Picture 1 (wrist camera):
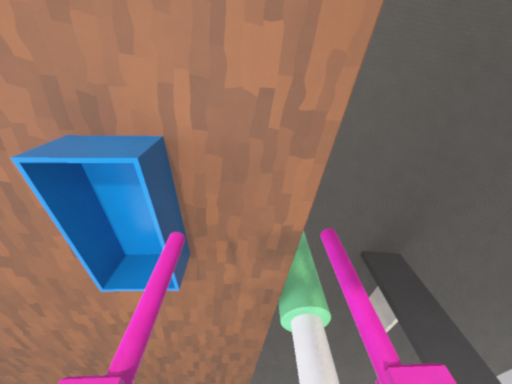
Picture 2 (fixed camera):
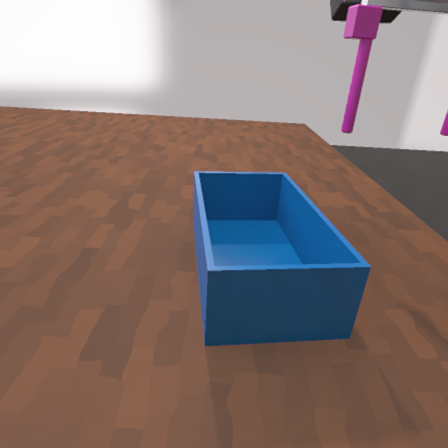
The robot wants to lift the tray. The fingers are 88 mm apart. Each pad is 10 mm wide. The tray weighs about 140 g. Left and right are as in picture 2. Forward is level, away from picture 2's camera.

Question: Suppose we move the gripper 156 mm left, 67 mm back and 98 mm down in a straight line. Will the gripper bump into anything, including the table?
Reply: Yes
